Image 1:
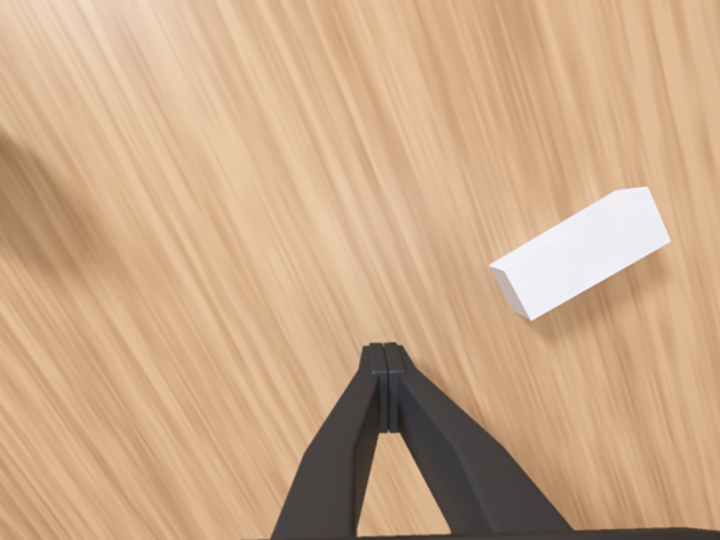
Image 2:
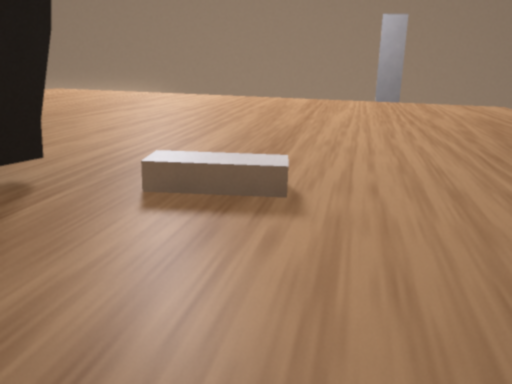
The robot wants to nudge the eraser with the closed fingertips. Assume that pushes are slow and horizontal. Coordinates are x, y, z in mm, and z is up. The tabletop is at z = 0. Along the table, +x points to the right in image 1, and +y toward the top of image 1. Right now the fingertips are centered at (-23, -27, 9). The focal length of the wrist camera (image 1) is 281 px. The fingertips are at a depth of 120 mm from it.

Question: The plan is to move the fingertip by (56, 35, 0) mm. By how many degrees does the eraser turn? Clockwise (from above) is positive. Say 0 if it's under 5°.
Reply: 0

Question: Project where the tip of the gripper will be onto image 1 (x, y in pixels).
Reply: (520, 288)

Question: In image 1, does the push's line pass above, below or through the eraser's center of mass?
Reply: Through it
